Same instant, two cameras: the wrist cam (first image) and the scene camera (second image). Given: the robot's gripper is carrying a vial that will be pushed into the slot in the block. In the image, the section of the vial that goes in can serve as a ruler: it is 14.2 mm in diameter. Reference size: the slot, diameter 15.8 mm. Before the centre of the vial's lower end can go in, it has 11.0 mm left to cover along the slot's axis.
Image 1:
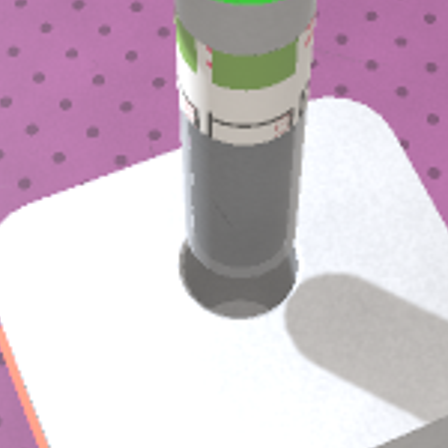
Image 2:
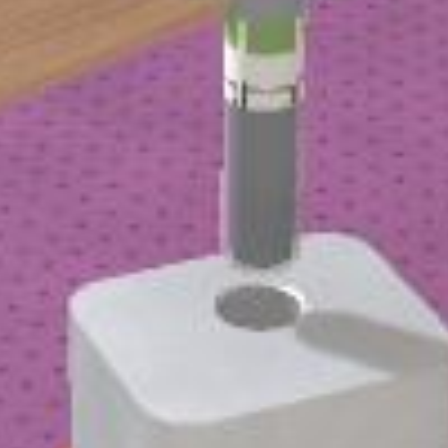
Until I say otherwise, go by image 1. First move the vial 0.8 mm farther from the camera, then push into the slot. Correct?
Yes. It's already straight, so go ahead.
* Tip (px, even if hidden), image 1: [240, 232]
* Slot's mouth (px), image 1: [240, 263]
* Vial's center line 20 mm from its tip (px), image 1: [242, 153]
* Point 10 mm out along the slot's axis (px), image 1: [240, 230]
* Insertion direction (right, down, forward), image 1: [-0.01, 0.54, 0.84]
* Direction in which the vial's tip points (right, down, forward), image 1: [-0.01, 0.55, 0.83]
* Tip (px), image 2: [260, 256]
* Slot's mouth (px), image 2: [259, 305]
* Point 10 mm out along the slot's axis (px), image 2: [260, 259]
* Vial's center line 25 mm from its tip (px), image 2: [262, 135]
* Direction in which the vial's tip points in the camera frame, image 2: [0.01, 0.90, 0.44]
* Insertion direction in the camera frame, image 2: [0.02, 0.89, 0.45]
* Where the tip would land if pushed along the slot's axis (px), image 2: [260, 308]
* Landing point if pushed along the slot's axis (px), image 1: [240, 268]
